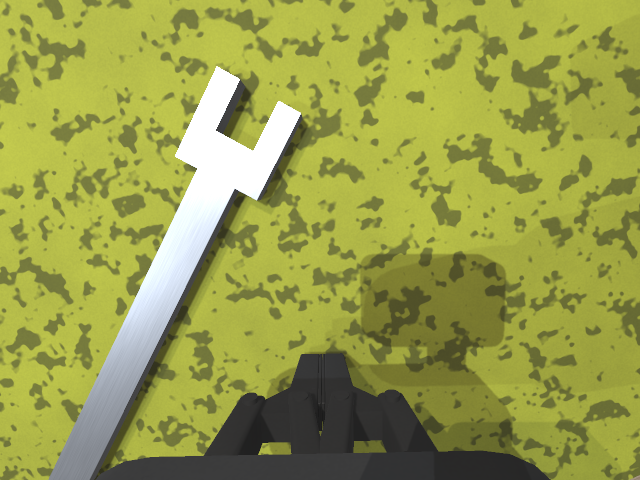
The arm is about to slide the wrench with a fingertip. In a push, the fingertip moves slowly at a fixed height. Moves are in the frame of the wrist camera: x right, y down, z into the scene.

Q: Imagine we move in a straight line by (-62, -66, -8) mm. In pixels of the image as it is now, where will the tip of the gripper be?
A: (154, 194)

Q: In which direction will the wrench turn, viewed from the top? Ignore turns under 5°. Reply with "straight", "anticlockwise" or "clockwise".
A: anticlockwise
